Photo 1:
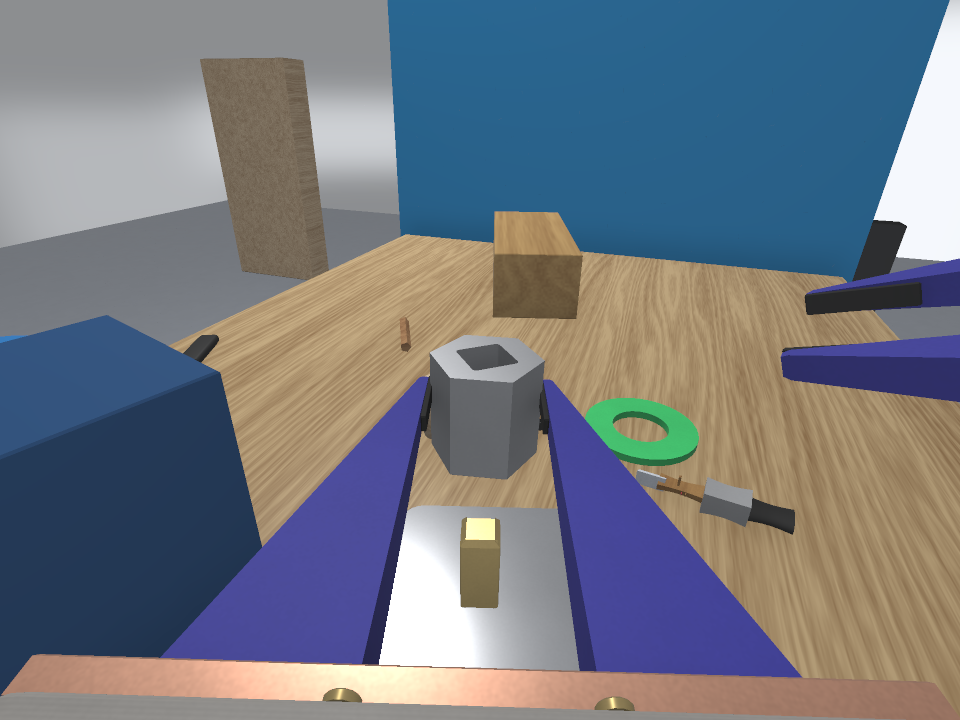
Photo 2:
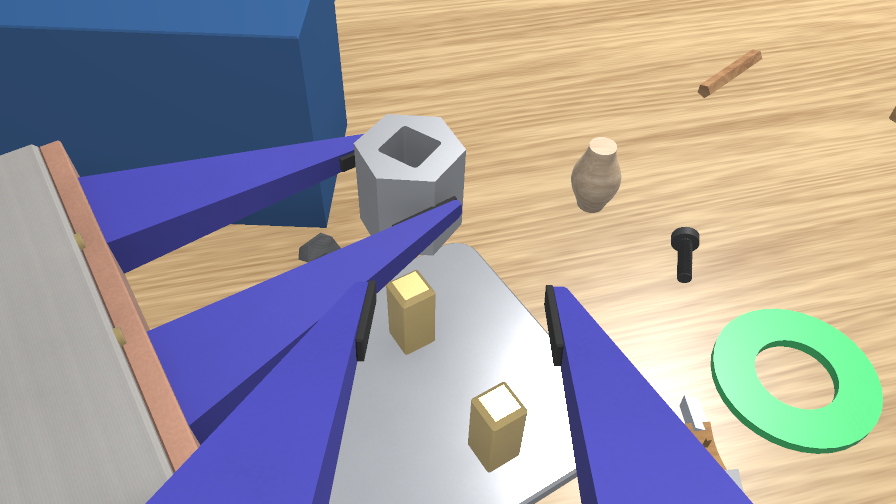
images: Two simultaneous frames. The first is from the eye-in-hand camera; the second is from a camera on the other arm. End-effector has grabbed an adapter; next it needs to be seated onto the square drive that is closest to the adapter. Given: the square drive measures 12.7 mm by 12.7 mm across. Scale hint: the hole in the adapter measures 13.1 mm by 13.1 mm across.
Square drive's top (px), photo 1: (480, 528)
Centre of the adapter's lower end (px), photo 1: (483, 448)
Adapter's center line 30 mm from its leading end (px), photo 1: (486, 356)
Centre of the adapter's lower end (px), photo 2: (410, 221)
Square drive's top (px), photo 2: (410, 285)
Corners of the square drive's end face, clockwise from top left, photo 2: (389, 281), (416, 269), (431, 289), (404, 302)
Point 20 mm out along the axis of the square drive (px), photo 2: (409, 245)
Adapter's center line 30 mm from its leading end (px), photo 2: (409, 146)
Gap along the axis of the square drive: 31.0 mm
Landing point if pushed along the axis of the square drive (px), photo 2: (412, 285)
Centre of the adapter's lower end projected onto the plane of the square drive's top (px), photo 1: (482, 527)

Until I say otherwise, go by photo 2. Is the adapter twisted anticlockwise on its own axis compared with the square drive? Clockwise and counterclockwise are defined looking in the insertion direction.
Yes

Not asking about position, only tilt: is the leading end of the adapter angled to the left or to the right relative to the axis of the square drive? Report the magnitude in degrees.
Left, 1 deg

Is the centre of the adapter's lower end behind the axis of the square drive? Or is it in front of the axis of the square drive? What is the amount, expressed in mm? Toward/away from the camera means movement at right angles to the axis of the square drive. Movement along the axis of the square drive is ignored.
In front, 0.1 mm
